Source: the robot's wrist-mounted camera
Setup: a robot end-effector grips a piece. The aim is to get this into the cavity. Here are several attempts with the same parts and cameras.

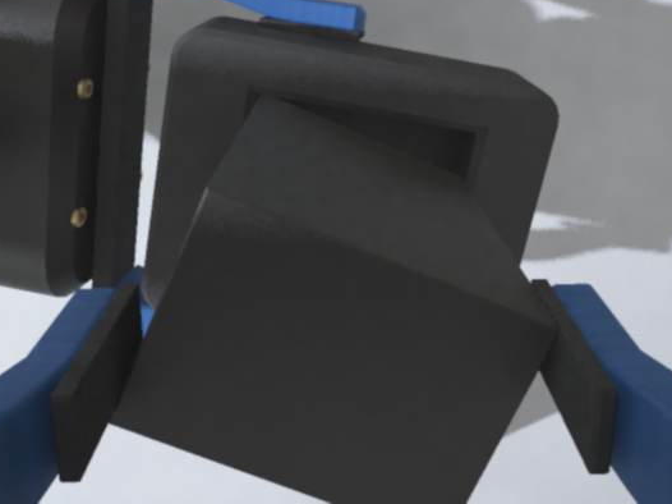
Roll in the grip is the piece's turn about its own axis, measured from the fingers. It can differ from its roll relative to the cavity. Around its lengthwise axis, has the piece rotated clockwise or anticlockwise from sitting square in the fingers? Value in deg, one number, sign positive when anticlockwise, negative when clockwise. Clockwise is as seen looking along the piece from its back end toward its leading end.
-24
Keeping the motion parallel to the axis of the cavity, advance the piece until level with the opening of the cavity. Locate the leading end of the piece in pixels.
[332, 189]

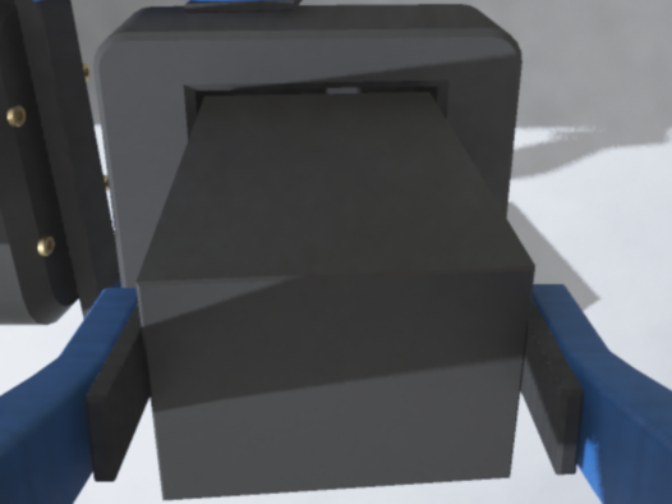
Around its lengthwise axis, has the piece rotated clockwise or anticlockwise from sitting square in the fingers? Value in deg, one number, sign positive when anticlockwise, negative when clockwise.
0
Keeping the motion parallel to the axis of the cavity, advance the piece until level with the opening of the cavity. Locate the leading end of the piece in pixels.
[319, 164]

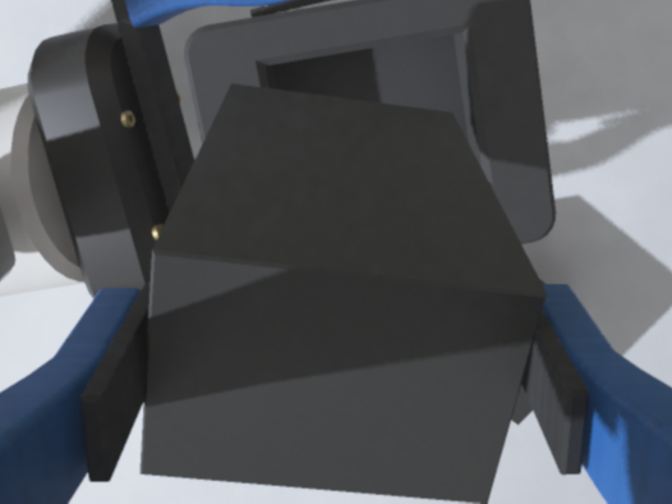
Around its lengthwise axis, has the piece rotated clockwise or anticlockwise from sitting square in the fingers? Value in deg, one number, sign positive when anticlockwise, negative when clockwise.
-8
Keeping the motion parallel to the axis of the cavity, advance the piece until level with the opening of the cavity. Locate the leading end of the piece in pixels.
[334, 143]

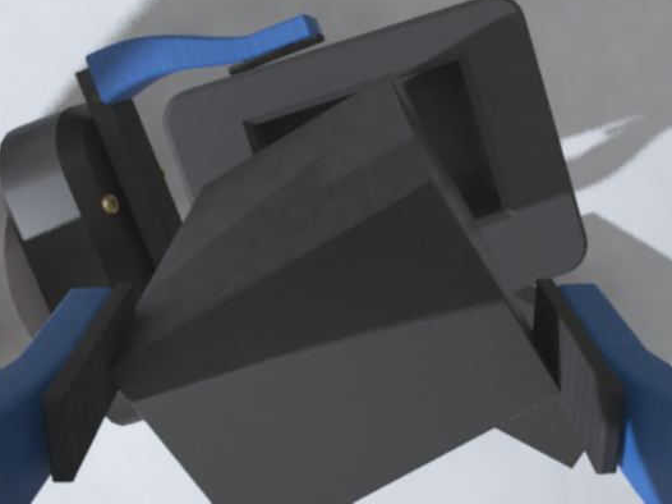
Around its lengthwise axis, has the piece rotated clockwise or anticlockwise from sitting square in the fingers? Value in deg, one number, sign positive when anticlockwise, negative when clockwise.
32
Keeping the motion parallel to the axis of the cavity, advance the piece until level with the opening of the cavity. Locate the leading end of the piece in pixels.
[333, 182]

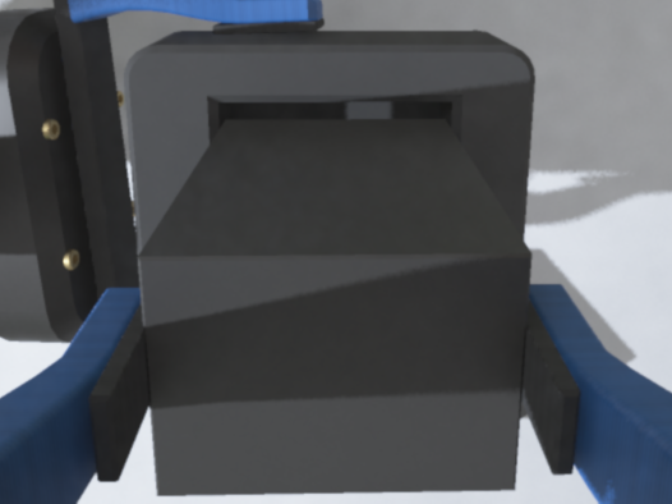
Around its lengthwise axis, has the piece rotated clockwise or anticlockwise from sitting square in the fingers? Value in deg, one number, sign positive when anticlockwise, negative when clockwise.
0
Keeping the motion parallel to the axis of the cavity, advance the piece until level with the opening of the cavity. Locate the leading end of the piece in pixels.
[335, 187]

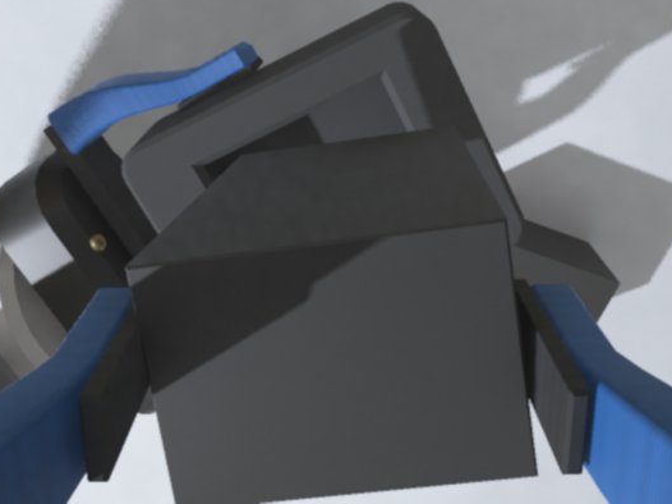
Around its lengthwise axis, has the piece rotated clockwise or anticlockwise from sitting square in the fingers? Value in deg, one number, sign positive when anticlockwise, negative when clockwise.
9
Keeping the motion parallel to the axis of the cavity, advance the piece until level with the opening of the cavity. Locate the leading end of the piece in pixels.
[353, 171]

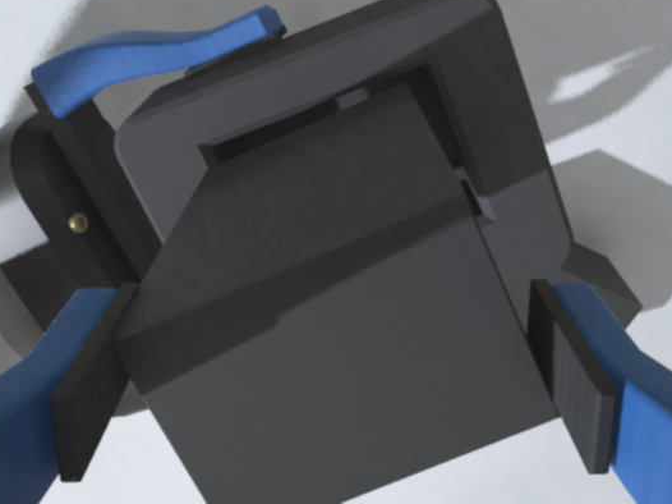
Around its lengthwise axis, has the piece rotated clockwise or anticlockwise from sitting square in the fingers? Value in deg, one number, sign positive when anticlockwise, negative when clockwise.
24
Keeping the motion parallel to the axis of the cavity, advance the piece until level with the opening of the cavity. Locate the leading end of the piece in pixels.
[337, 187]

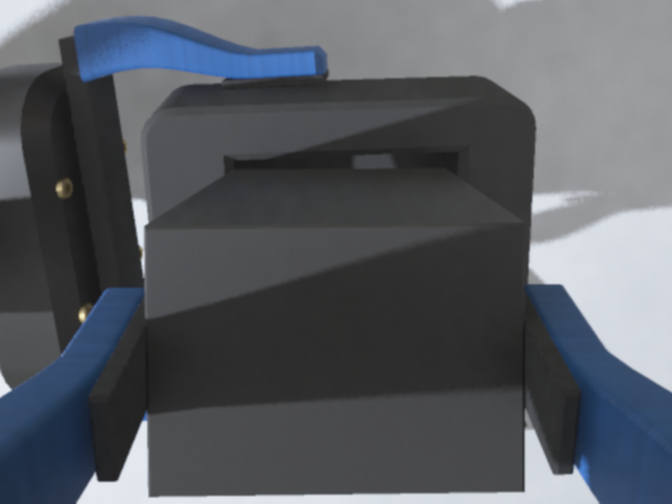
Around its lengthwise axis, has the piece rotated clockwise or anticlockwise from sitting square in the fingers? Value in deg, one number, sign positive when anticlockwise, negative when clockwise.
0
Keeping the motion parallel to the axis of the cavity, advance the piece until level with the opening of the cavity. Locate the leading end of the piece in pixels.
[337, 231]
